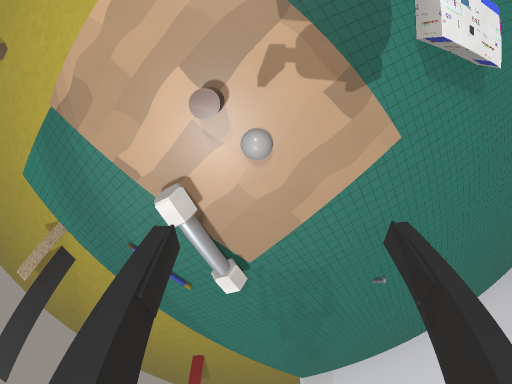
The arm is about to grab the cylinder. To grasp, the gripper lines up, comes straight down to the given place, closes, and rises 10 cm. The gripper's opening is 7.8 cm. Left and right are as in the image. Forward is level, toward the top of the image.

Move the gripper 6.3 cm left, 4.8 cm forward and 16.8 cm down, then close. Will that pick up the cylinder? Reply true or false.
false

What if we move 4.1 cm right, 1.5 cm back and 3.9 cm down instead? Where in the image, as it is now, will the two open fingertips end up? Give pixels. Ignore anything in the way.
[281, 211] and [405, 208]

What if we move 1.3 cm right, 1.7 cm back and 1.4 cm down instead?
[222, 246] and [385, 239]

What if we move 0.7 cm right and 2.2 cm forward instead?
[187, 181] and [419, 182]

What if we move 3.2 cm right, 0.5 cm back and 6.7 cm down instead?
[263, 172] and [378, 173]

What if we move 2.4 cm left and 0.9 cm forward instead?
[114, 212] and [333, 213]

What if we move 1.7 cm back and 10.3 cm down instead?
[221, 167] and [319, 167]

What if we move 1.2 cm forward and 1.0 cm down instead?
[179, 194] and [384, 192]

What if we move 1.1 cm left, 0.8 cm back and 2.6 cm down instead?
[174, 212] and [337, 211]
